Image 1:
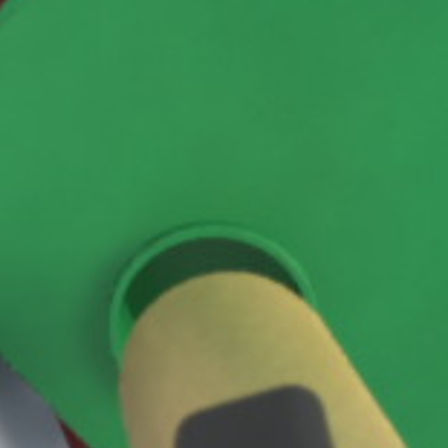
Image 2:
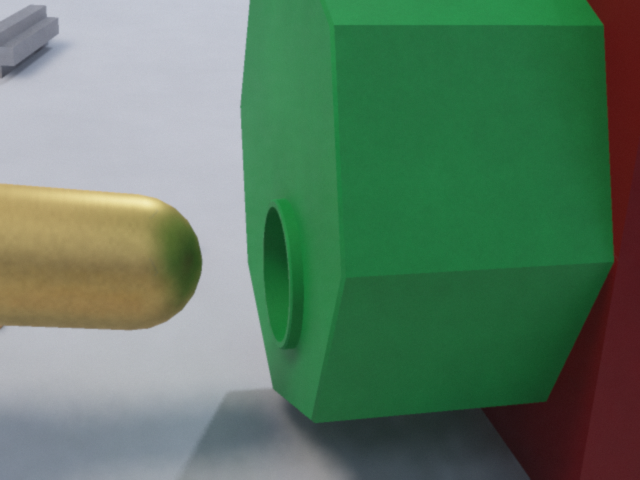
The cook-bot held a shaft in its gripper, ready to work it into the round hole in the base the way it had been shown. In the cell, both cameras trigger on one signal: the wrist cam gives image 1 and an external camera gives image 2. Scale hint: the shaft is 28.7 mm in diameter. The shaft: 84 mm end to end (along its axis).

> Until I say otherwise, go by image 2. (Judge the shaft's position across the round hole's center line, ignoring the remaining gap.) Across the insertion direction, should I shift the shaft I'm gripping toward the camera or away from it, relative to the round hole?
I should shift it toward the camera.
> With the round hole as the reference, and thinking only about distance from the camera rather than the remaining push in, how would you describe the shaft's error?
Further from the camera than the target
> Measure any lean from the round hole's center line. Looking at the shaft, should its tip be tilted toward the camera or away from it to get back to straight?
toward
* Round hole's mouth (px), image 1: [212, 326]
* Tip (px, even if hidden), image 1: [211, 340]
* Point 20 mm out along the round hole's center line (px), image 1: [217, 385]
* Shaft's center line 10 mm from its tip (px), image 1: [224, 370]
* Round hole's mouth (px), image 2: [275, 274]
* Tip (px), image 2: [199, 266]
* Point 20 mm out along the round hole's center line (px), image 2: [181, 279]
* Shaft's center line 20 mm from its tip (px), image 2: [105, 260]
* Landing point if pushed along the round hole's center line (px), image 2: [271, 262]
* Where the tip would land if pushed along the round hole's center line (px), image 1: [208, 298]
